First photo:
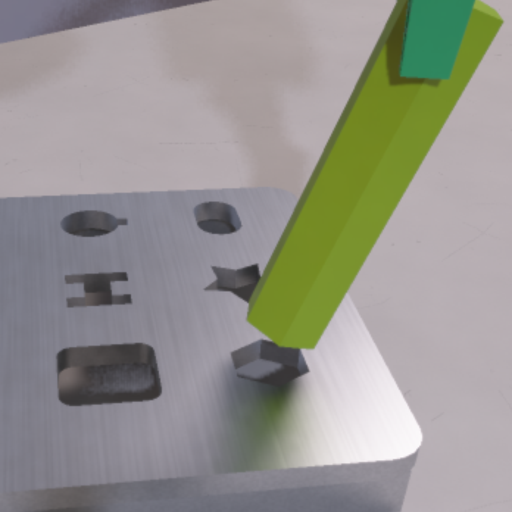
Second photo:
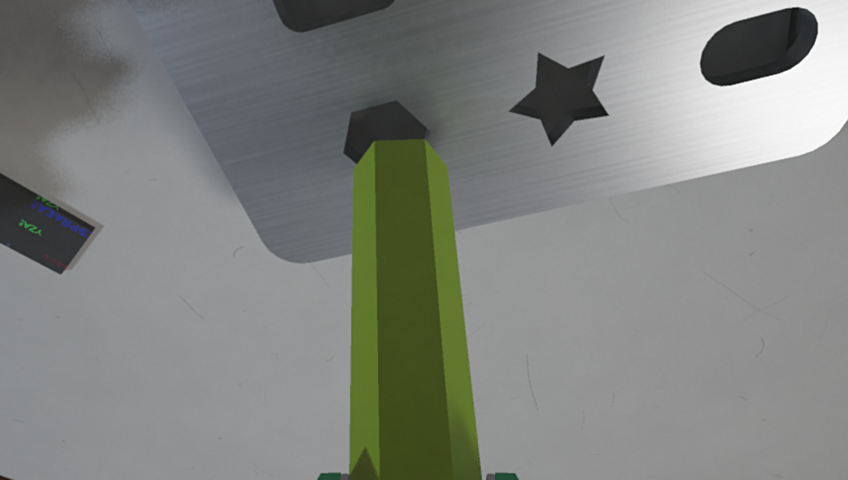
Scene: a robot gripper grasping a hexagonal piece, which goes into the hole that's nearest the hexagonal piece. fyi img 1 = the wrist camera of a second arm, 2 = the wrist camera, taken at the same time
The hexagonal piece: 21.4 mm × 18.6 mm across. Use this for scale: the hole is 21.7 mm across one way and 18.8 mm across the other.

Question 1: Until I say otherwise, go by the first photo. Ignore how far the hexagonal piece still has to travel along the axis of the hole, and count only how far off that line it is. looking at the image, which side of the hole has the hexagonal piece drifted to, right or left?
right

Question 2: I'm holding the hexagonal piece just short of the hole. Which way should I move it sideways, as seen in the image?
Left.

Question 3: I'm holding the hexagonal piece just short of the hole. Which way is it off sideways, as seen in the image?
Right.

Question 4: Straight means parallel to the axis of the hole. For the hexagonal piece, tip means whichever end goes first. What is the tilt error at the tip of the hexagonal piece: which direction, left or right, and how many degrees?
Left, 21°

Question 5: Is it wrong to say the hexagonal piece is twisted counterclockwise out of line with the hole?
Yes

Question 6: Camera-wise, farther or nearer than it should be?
Farther

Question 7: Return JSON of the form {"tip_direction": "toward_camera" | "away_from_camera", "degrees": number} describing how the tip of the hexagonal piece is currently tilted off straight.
{"tip_direction": "toward_camera", "degrees": 3}

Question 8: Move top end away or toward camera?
toward

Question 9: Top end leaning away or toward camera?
away
